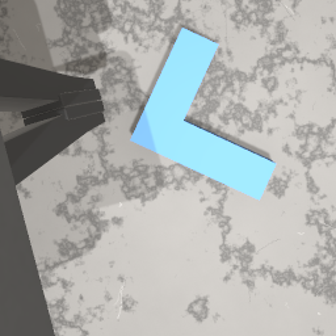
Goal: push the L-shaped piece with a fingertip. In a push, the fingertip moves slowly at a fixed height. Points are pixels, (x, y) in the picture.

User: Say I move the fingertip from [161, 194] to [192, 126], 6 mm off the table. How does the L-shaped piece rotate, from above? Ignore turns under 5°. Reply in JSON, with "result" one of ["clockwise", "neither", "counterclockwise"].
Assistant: {"result": "neither"}
